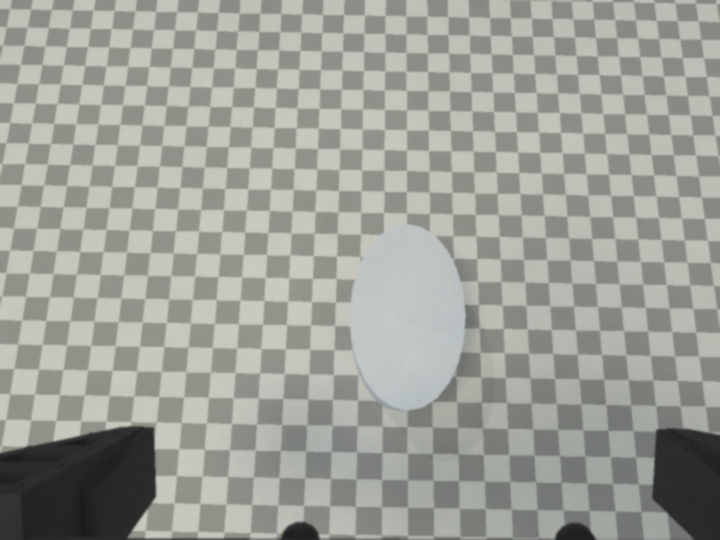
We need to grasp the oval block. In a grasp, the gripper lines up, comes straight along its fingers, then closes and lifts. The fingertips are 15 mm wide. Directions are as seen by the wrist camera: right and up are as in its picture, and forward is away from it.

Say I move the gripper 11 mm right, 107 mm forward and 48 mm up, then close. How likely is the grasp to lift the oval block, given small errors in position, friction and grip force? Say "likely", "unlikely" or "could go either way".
could go either way

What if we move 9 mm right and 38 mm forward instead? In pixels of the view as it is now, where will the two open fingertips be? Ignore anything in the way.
(239, 415) and (616, 416)

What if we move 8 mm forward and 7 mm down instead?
(169, 481) and (634, 483)
